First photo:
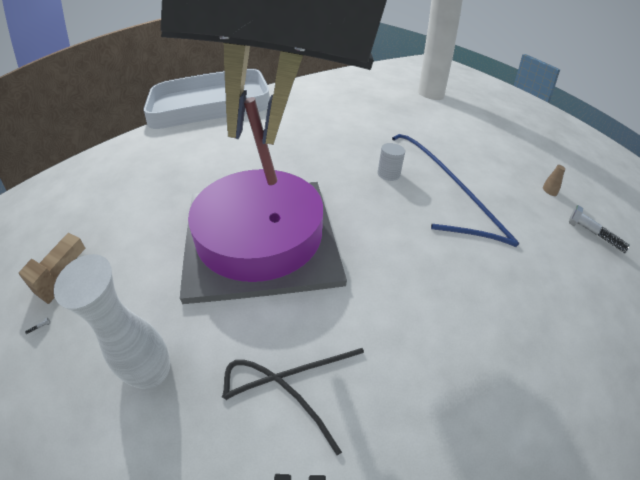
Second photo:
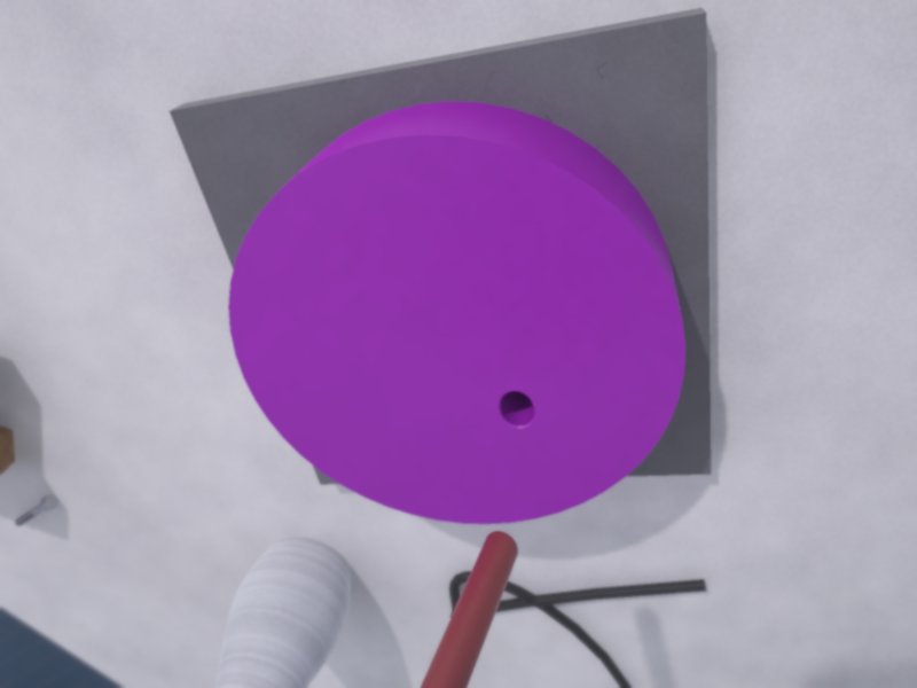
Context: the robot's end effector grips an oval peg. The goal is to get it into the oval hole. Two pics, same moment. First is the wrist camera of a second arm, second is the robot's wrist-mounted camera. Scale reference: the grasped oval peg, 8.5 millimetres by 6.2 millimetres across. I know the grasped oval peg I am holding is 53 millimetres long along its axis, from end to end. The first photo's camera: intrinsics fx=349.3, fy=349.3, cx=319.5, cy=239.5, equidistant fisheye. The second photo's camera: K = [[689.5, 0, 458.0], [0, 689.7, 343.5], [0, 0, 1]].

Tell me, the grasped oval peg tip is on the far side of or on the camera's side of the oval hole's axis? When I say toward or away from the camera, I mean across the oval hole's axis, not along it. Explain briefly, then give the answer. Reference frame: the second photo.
The second photo: tip at (501, 547), oval hole at (516, 409)
The first photo: tip at (272, 181), oval hole at (274, 217)
Let g be the gap along the axis, d the offset away from the second photo's camera, and s the offset to the right in the second photo
s ≈ 1.1 mm
In the second photo it looks 24.7 mm out along the axis: 0.63 g + 0.78 d = 24.7
In the first photo it looks 21.9 mm out along the axis: 0.75 g - 0.65 d - 0.15 s = 21.9
Solving: g = 33.4 mm, d = 4.6 mm
Answer: Far side
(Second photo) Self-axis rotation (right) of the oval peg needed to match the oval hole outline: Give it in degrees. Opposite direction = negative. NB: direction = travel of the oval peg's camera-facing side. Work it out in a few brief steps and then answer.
Across its tip, its midline runs from (485, 542) to (518, 553)
Matched to the oval hole, that would run from (485, 545) to (517, 550)
So it's rolled about 12° right
Answer: -12
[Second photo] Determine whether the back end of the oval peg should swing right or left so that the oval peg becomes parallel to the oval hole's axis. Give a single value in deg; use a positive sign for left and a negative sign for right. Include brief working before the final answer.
Tip at (501, 547)
20 mm back along its center line: (462, 642)
If it were straight, that would be at (486, 649)
The difference has a component of 24.8 px left
At about 6.47 px/mm, that's 24.8 / 6.47 = 3.8 mm
Its back end leans asin(3.8 / 20) = 11° that way, so its tip points right
Answer: -11
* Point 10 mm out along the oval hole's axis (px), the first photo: (274, 206)
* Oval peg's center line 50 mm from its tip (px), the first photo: (250, 105)
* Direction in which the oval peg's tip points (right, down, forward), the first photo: [0.16, 0.71, 0.69]
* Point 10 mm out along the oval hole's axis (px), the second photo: (512, 440)
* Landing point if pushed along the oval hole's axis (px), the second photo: (519, 427)
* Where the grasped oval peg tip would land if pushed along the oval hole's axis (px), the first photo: (275, 222)
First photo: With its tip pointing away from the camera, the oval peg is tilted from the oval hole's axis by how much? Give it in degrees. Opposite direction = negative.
-2
